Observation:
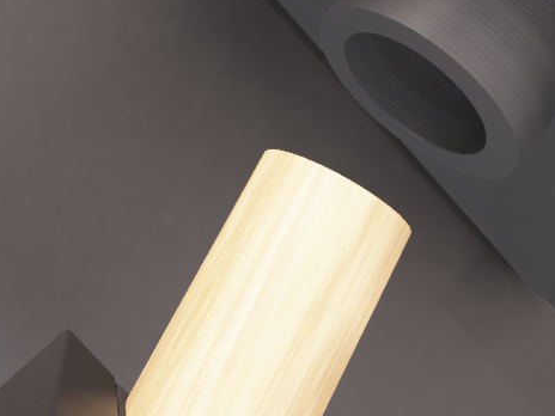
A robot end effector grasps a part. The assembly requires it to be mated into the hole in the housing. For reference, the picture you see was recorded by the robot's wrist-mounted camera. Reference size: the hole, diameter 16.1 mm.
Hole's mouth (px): (411, 94)
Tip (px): (335, 193)
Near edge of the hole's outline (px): (435, 66)
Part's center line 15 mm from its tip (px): (255, 345)
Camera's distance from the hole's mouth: 9.1 cm
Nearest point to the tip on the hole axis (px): (325, 191)
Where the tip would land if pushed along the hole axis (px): (422, 93)
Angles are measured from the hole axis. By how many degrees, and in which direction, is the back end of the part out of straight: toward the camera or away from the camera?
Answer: 4°, away from the camera
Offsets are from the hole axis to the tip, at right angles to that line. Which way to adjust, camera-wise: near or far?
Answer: Far.
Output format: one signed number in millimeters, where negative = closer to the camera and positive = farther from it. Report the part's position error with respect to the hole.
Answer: -1.6
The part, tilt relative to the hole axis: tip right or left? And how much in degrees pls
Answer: 13° left
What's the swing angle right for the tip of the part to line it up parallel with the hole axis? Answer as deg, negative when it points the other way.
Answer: 13
